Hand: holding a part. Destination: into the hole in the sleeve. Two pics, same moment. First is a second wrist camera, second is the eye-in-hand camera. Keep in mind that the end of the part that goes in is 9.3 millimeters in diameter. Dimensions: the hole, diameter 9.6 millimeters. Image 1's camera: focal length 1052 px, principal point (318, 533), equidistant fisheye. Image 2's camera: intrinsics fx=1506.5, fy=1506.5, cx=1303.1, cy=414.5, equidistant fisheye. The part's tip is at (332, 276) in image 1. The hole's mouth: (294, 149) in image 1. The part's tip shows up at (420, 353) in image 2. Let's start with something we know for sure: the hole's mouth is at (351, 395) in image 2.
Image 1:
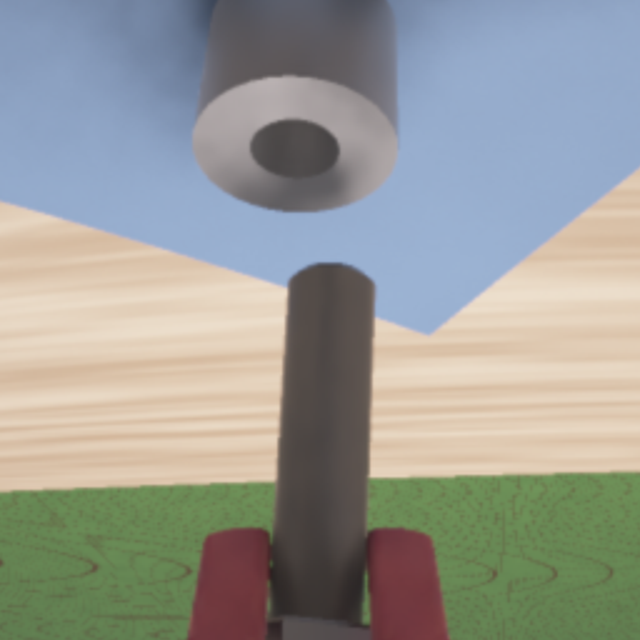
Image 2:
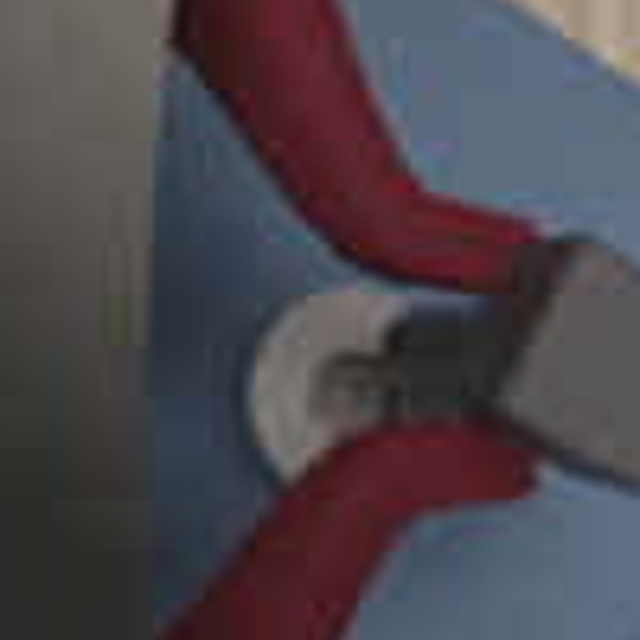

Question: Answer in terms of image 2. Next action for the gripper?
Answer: Swing the part's back end 10° left, pivoting on its leading end. Move the part 7 mm left and 4 mm toward the bottom of the picture. Then slide it straight in.
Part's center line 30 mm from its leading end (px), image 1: (318, 557)
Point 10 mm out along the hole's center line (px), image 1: (289, 221)
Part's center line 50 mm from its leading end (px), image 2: (603, 365)
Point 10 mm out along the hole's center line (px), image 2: (354, 399)
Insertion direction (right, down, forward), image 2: [-0.62, -0.04, 0.79]
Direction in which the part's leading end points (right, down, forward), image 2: [-0.75, -0.05, 0.66]
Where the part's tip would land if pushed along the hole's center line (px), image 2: (411, 352)
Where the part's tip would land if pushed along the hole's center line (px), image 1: (336, 189)
